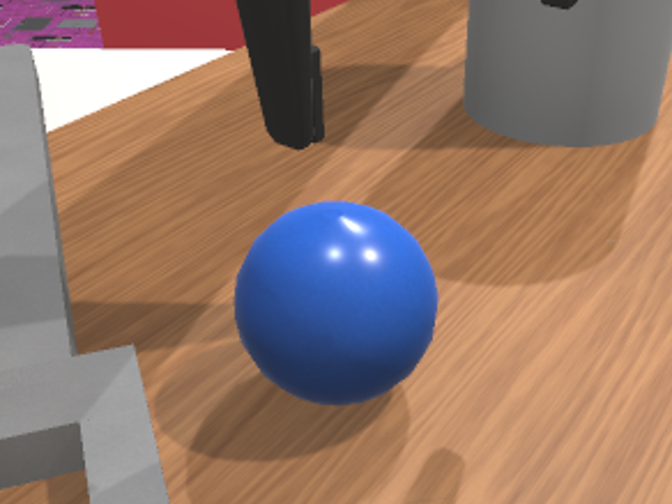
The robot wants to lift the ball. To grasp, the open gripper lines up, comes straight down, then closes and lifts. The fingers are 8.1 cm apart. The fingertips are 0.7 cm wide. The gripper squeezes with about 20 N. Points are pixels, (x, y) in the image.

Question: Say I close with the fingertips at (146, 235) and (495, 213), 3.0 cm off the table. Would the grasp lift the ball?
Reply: No.
